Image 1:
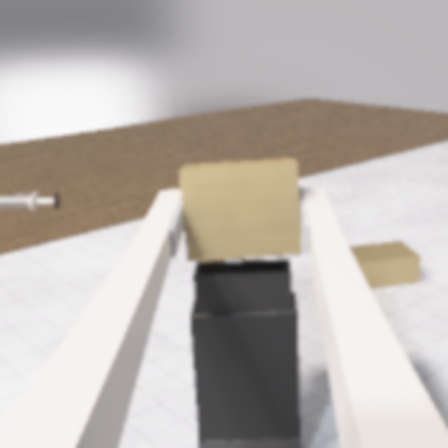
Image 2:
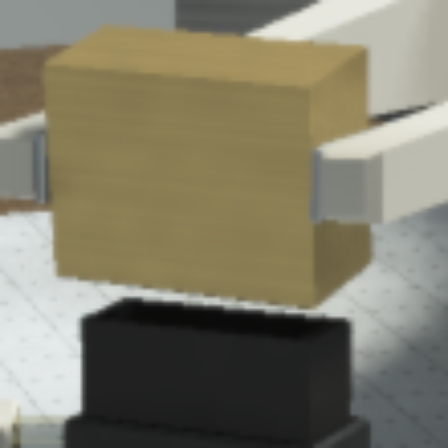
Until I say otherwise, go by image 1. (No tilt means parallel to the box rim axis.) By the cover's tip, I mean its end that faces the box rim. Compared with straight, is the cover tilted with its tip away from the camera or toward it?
It's tilted with its tip toward the camera.
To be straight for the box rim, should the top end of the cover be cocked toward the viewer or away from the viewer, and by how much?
Toward the viewer, 7°
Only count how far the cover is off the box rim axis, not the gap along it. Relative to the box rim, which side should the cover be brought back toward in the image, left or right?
Left
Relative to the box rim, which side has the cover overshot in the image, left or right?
Right
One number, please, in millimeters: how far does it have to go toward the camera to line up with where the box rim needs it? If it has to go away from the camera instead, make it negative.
-1.7 mm
